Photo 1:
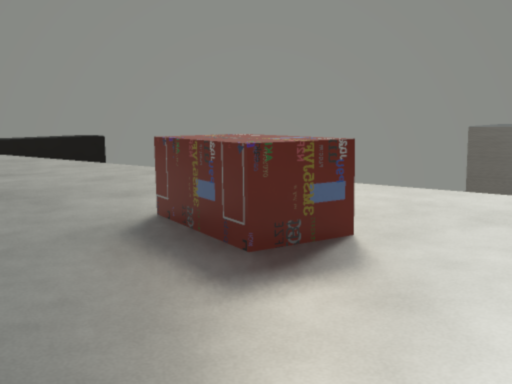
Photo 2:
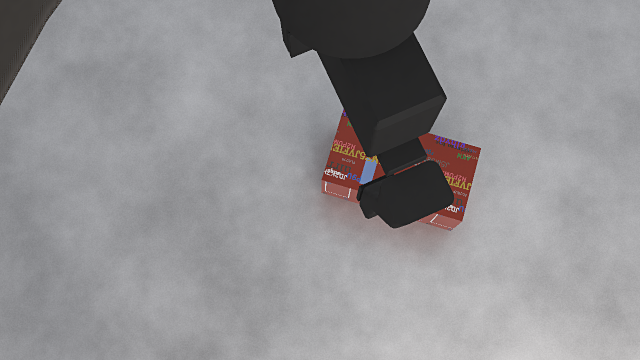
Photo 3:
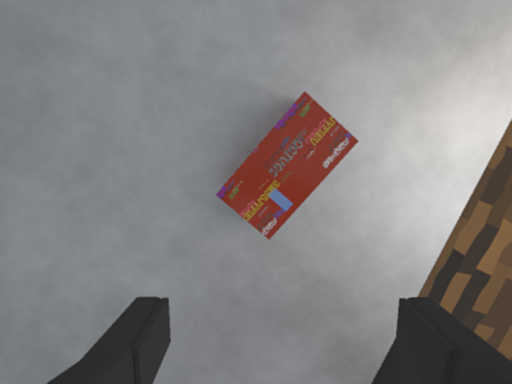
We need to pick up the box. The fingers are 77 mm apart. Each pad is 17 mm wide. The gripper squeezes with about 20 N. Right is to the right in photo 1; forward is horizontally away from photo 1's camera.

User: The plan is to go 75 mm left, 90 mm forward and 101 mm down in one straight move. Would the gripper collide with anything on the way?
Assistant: No
